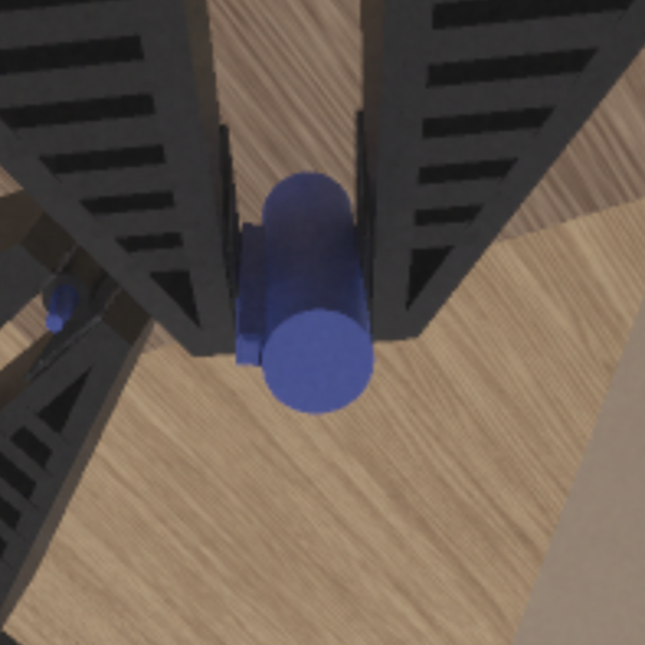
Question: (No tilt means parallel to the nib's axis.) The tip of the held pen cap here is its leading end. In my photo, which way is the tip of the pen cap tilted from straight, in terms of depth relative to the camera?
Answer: Toward the camera
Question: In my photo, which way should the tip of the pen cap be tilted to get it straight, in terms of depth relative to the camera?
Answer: Away from the camera
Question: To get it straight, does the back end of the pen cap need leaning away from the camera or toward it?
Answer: Toward the camera
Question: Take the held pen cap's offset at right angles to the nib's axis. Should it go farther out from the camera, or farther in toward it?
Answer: Farther out from the camera, 20.8 mm.
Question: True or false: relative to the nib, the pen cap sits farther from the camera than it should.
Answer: False
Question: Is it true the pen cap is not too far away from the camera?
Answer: Yes
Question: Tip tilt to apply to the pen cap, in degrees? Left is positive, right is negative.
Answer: -3.3°
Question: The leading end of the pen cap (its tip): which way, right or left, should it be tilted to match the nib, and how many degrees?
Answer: Right, 3.3°
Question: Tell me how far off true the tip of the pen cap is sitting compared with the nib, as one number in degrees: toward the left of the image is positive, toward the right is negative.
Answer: 3.3°
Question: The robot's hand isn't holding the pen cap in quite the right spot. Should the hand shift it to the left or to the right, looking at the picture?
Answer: It should shift it to the left.
